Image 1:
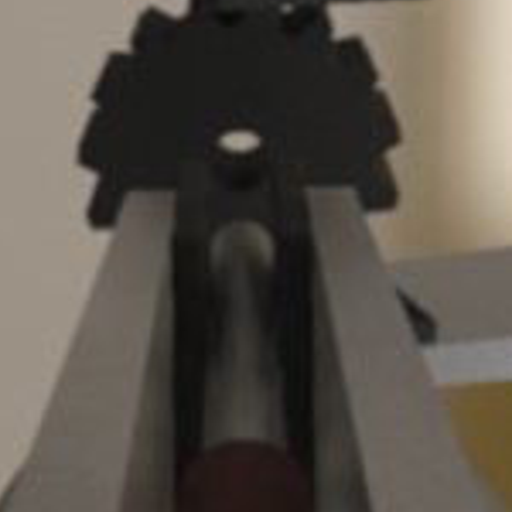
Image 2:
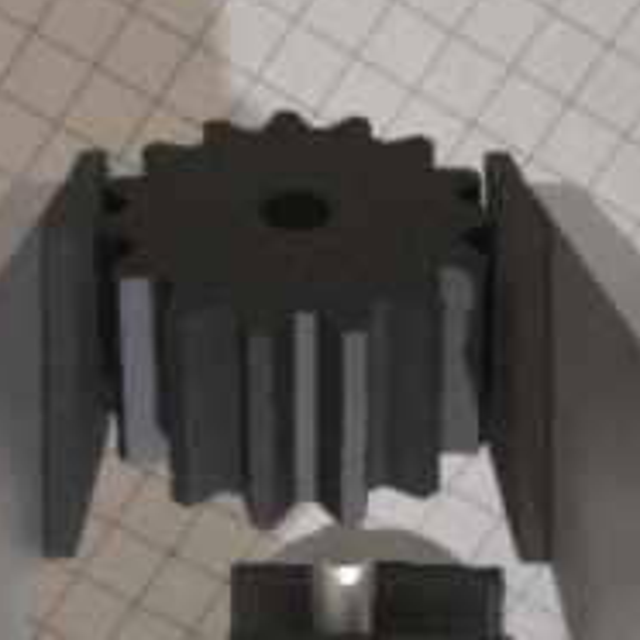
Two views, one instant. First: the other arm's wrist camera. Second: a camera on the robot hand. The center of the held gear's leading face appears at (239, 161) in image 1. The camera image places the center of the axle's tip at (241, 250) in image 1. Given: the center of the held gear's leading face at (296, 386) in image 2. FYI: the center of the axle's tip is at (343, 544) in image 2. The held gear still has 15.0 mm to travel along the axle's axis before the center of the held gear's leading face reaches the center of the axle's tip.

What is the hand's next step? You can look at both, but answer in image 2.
Move the held gear 0.4 cm right. Then push it straight on.
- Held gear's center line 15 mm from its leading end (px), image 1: (239, 124)
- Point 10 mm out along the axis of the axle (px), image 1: (241, 217)
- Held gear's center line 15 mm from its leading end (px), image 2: (295, 218)
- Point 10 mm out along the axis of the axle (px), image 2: (344, 440)
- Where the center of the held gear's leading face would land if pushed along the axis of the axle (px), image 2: (296, 543)
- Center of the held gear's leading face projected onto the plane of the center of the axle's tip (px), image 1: (240, 206)
